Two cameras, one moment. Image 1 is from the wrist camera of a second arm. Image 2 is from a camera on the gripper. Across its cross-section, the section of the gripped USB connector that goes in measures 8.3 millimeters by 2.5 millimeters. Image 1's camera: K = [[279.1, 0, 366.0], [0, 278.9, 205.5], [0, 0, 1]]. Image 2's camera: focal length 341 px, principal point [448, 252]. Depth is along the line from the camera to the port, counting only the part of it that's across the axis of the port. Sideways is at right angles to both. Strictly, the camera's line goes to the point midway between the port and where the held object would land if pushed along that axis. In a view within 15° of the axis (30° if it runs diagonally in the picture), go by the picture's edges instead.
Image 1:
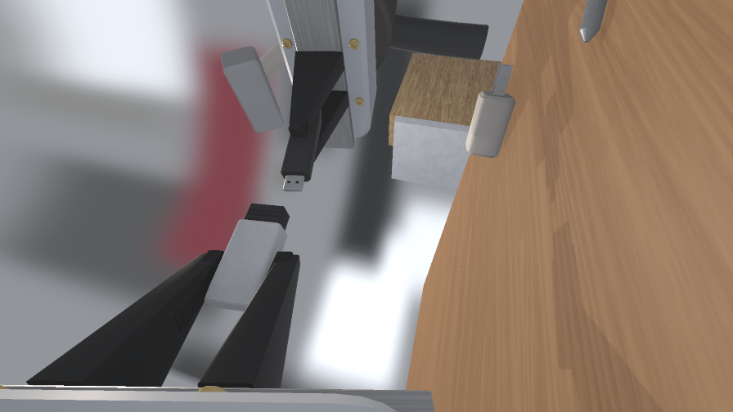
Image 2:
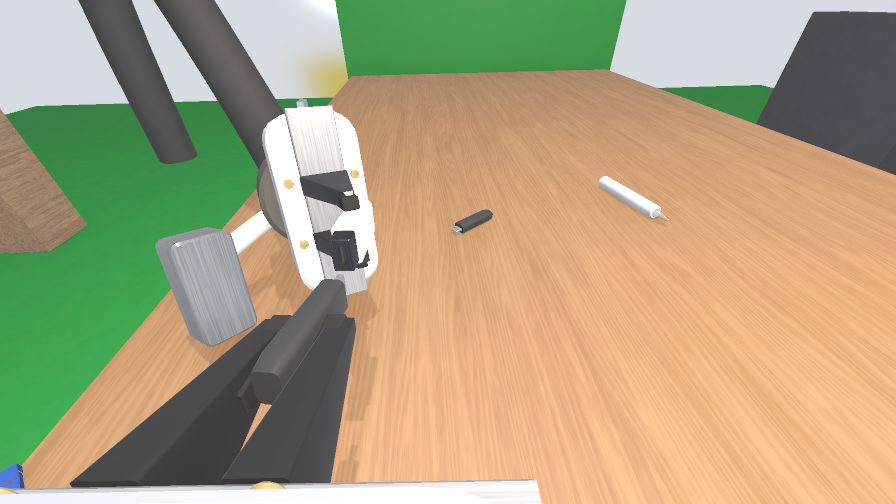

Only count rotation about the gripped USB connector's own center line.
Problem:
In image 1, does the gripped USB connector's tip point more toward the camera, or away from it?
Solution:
Toward
